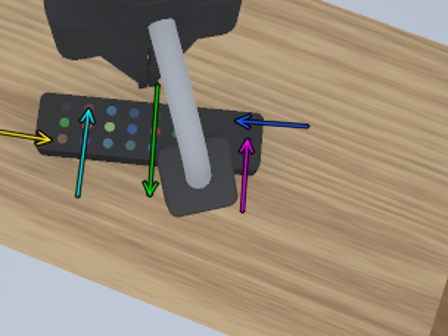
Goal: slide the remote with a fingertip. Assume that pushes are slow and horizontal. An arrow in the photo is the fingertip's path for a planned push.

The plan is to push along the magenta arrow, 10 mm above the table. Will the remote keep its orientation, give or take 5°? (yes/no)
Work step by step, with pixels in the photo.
The push goes from [242, 211] to [247, 140].
In the photo, it goes mostly up.
The center of mass is at [149, 134].
The push's line passes right of the center of mass.
Pushing up, right of the center of mass, turns it counterclockwise.
Answer: no
